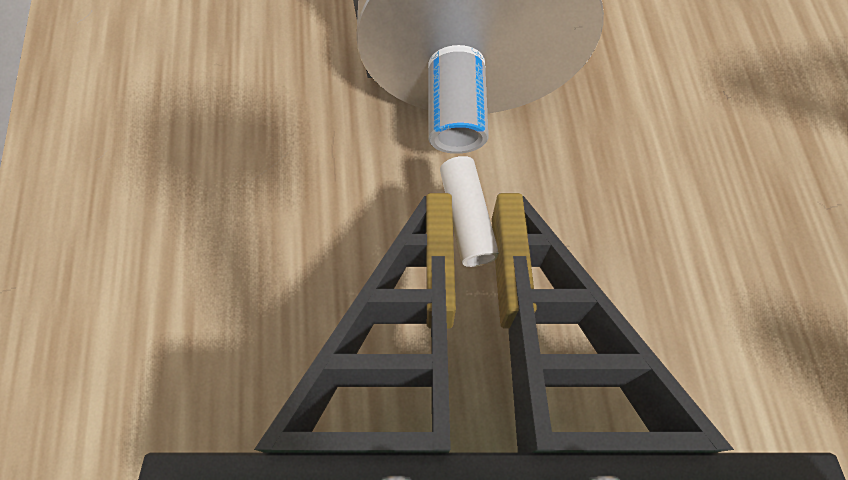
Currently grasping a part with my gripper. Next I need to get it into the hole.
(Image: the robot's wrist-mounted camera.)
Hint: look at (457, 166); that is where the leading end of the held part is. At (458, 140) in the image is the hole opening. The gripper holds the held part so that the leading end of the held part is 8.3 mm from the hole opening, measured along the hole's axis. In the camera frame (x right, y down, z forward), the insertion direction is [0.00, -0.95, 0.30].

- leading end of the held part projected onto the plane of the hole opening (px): (456, 138)

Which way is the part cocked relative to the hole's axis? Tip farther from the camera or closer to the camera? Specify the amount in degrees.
farther, 4 degrees

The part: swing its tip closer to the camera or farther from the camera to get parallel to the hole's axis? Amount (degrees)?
closer, 4 degrees

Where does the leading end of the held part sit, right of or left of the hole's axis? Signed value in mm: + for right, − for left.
-0.5
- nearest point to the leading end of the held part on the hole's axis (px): (459, 167)

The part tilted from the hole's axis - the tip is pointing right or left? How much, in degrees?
left, 11 degrees

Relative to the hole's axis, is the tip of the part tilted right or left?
left

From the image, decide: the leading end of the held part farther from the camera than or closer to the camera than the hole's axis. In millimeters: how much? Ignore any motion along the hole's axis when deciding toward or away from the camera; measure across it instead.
closer, 0.8 mm
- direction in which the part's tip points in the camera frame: [-0.19, -0.91, 0.38]
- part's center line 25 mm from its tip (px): (478, 252)
